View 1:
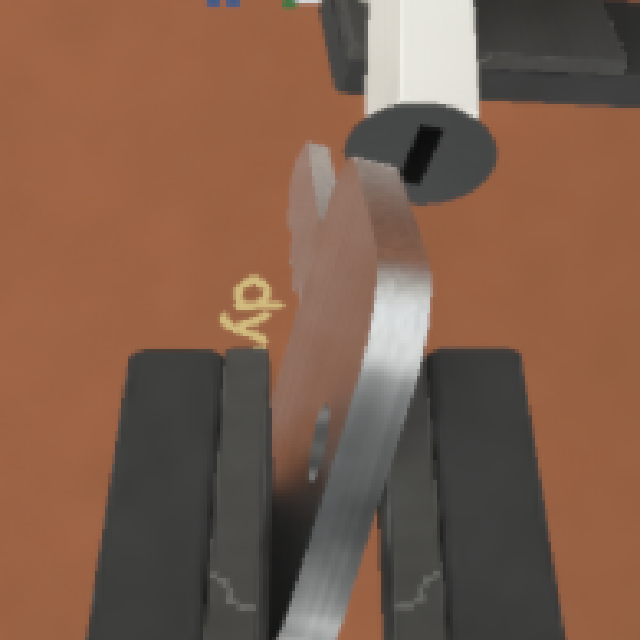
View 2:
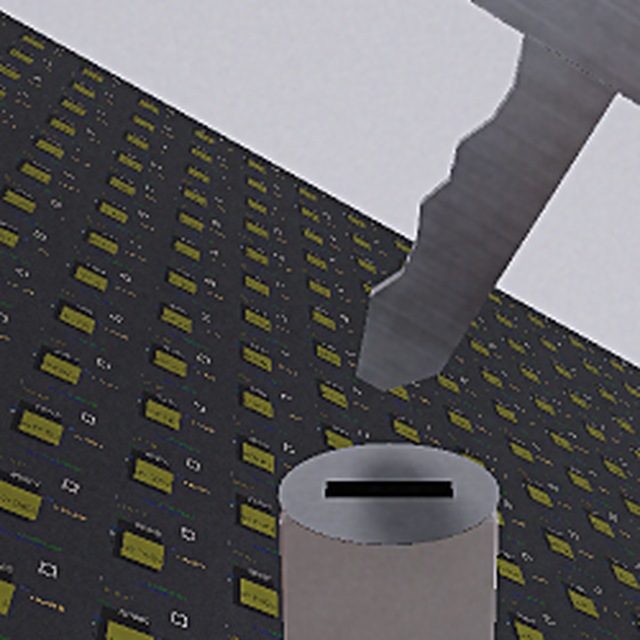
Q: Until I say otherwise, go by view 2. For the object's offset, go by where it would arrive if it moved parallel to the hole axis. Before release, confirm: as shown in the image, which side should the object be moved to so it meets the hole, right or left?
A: Right
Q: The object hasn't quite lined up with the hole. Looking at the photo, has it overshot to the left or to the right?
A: It has overshot to the left.
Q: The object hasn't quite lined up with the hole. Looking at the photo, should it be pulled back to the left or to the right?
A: It should be pulled back to the right.
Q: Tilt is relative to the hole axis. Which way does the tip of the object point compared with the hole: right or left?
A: Left
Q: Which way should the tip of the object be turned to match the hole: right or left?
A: Right
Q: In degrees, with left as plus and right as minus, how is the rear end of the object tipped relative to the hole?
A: -30°
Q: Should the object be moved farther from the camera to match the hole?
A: No
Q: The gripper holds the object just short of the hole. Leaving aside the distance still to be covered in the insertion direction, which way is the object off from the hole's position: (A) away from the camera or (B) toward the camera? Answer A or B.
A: A
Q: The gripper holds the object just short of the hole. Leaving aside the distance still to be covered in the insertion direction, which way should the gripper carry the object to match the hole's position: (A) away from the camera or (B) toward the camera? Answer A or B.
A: B
